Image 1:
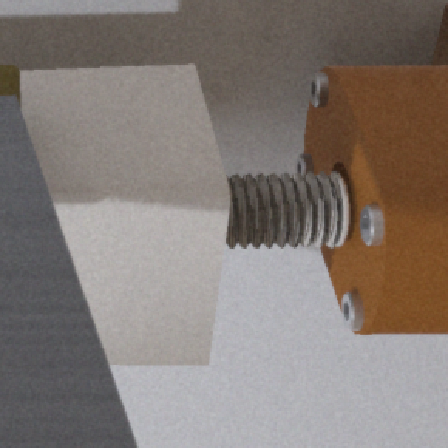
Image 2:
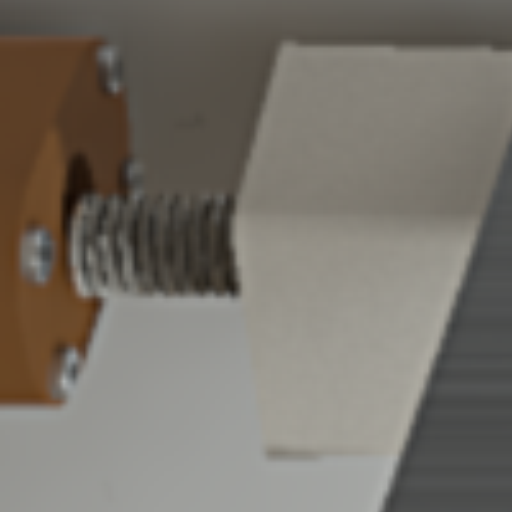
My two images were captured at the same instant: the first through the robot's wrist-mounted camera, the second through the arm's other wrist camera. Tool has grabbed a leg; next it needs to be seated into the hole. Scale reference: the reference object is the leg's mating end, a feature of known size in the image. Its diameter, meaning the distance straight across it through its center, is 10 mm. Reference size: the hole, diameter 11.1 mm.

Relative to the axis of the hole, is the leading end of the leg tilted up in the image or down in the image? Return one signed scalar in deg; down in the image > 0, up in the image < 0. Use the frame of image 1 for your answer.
-1
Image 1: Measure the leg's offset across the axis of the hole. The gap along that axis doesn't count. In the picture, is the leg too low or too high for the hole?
It's too low in the picture.
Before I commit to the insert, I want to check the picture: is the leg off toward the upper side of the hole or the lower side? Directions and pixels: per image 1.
It's off toward the lower side in the picture.
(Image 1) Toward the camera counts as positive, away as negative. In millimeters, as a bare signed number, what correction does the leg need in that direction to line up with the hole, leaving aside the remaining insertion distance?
-3.7
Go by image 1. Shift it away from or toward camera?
Away
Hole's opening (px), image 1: x=339, y=202
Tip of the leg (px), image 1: x=339, y=209
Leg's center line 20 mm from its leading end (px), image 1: x=185, y=212
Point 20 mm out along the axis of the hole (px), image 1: x=189, y=203
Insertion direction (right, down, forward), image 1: [1.00, -0.01, 0.01]
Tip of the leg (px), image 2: x=84, y=245
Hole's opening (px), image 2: x=78, y=208
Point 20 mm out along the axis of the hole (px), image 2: x=287, y=209
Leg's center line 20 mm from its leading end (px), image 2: x=295, y=247
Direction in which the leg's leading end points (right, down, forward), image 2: [-1.00, -0.01, 0.02]
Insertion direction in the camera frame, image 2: [-1.00, 0.00, 0.01]
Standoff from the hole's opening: 1.1 mm
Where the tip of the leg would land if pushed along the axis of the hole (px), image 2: x=73, y=245
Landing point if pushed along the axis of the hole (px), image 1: x=347, y=209
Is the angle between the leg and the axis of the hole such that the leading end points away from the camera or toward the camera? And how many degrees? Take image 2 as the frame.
Away, 1 degree
